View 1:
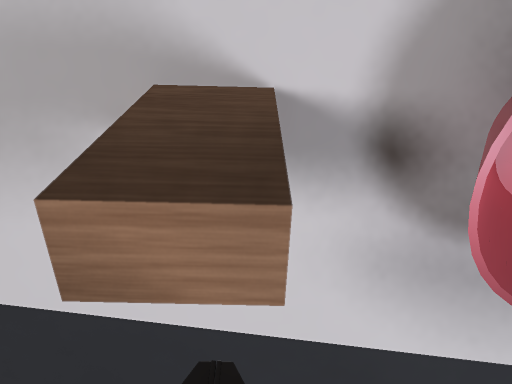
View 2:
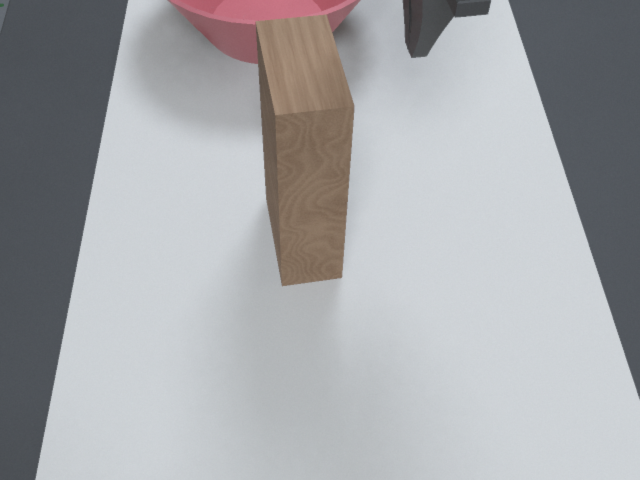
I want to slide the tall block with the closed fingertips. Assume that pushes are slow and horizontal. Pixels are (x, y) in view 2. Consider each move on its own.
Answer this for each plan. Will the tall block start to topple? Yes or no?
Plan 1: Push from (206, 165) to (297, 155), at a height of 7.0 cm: Yes
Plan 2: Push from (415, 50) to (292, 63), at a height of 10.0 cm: Yes
